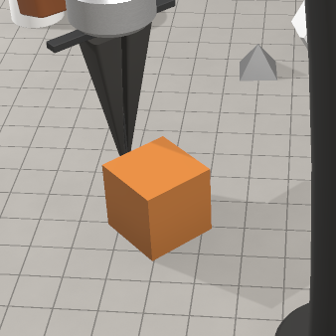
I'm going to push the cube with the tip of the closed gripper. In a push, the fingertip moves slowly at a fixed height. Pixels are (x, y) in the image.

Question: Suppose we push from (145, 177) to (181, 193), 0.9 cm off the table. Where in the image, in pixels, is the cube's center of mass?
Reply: (157, 197)

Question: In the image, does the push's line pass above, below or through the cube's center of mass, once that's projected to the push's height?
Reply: Above it

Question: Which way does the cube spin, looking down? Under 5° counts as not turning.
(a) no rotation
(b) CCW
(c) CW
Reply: c
